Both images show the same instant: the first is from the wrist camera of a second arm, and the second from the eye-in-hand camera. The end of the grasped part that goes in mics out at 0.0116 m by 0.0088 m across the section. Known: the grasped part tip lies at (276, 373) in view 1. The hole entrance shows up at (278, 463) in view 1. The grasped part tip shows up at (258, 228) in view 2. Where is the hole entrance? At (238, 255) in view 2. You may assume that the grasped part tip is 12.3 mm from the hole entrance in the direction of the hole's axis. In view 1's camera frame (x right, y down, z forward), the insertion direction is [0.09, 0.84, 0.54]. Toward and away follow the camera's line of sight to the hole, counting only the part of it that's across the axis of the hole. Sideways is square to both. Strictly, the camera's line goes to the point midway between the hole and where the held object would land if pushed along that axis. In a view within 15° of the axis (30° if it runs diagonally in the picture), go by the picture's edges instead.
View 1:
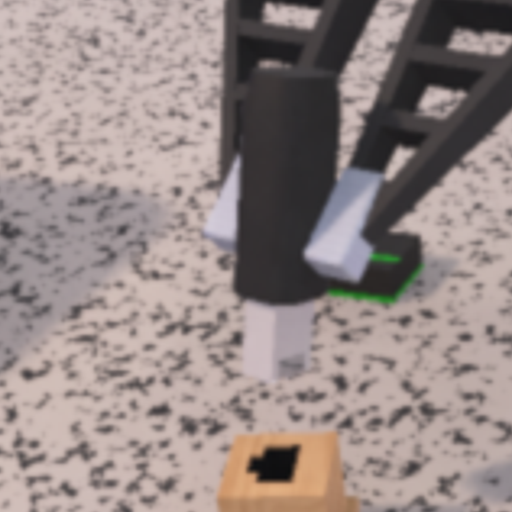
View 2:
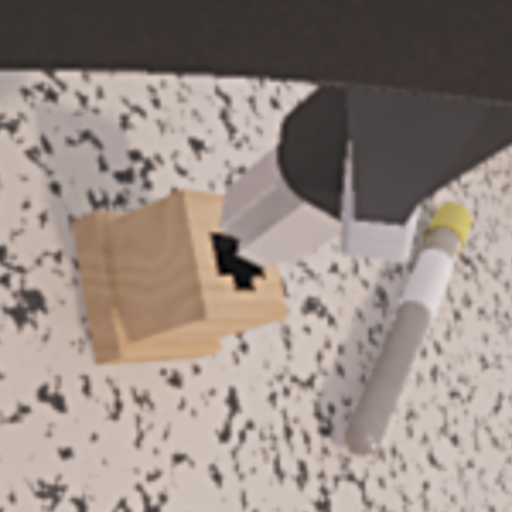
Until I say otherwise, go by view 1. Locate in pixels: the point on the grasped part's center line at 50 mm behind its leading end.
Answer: (293, 97)

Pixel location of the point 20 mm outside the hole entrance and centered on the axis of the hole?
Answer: (263, 369)

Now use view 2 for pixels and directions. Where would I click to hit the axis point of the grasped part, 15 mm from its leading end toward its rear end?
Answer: (331, 172)

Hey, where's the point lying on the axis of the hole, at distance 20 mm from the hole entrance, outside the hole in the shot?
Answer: (351, 215)

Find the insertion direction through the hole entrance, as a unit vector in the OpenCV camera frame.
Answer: [-0.77, 0.17, 0.62]

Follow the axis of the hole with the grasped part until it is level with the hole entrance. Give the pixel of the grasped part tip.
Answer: (188, 254)

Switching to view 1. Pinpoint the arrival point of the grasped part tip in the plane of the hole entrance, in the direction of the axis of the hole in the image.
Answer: (284, 429)

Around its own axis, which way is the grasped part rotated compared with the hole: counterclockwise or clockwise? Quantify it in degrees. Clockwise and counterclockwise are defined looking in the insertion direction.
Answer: clockwise, 29°

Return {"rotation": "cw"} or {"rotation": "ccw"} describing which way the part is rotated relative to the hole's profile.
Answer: {"rotation": "cw"}

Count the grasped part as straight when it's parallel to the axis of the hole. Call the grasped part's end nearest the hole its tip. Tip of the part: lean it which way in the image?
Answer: Right

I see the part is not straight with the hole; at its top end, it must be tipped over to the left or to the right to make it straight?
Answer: It must be tipped to the left.

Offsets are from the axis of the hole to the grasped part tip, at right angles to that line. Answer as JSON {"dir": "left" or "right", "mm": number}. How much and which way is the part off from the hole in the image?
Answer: {"dir": "right", "mm": 2}

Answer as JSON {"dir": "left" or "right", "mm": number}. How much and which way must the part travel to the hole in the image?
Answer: {"dir": "left", "mm": 2}

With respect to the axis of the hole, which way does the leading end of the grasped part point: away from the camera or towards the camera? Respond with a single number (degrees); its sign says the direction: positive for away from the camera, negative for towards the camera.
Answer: -12

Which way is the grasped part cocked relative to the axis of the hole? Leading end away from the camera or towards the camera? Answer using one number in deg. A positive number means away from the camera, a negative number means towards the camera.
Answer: -12

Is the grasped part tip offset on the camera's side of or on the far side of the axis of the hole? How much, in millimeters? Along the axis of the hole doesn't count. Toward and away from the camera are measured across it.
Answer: far side, 11 mm

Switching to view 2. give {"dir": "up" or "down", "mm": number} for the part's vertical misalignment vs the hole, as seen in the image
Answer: {"dir": "up", "mm": 3}

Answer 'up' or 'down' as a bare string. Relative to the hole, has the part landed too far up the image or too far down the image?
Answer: up
